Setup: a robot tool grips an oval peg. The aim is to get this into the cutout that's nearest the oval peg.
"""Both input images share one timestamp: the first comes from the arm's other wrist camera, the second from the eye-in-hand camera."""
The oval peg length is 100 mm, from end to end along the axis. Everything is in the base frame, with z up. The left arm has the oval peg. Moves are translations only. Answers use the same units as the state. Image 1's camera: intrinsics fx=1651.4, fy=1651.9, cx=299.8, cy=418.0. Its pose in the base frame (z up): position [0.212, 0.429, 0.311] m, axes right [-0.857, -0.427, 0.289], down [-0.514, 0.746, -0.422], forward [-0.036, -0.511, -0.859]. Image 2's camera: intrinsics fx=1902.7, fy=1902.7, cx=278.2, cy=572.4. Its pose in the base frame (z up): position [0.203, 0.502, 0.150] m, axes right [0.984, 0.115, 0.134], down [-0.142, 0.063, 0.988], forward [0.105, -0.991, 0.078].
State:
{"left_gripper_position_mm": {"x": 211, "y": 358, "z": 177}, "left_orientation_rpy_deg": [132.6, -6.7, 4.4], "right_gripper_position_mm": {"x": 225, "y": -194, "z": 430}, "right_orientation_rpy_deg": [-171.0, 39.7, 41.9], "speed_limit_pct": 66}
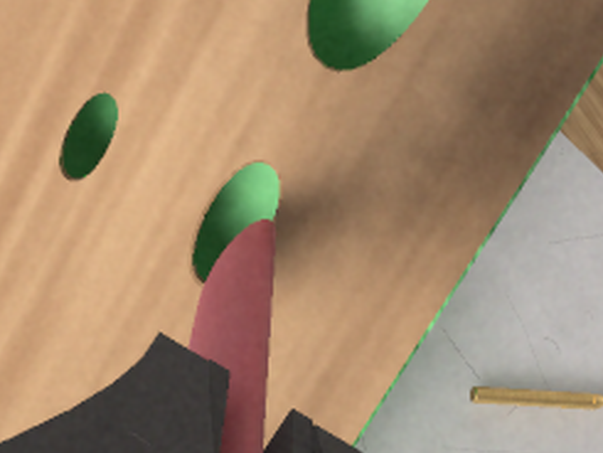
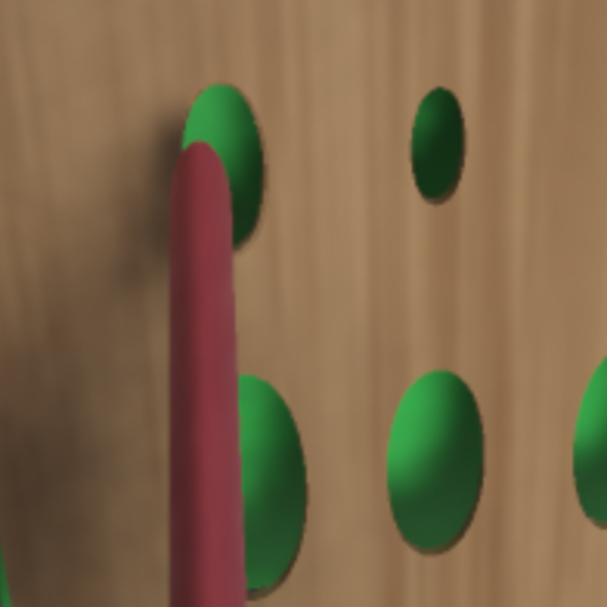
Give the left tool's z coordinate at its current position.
177
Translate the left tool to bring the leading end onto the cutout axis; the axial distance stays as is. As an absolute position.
{"x": 215, "y": 357, "z": 178}
